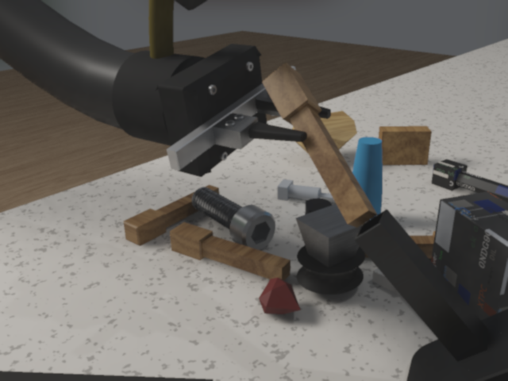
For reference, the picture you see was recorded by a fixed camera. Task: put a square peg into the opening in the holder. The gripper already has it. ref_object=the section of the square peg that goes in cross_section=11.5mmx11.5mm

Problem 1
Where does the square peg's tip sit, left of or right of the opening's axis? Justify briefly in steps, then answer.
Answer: Leading end at (362, 219), opening at (370, 223)
Gap along the axis ≈ 3.8 mm
Pushed straight in, it lands at (367, 225)
Its miss has a component of 2.9 px left
Scale that way ≈ 2.21 px/mm
Offset = 2.9 / 2.21 = 1.3 mm
Answer: Left

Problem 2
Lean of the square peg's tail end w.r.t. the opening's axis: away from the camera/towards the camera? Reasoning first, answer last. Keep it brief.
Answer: If it were straight, the square peg would be seen about 78° from end-on
It's seen about 108° from end-on
Its tail end leans 108 - 78 = 30° away from the camera, so its leading end points towards the camera
Answer: Away

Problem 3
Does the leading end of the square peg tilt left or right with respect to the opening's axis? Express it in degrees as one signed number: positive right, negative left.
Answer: -10

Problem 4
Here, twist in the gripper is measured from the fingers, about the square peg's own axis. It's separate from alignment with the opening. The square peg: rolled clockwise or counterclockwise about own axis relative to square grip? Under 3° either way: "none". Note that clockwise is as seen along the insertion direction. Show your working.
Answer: Across its leading end, its midline runs from (352, 225) to (373, 212)
Square in the fingers, that would run from (356, 225) to (369, 212)
So it's rolled about 32° counterclockwise
Answer: Counterclockwise
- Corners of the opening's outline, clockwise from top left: (363, 224), (383, 211), (378, 223), (357, 236)
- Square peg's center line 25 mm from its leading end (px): (337, 175)
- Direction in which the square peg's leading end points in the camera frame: [0.39, 0.81, -0.45]
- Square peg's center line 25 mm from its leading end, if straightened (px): (327, 177)
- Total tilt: 32°
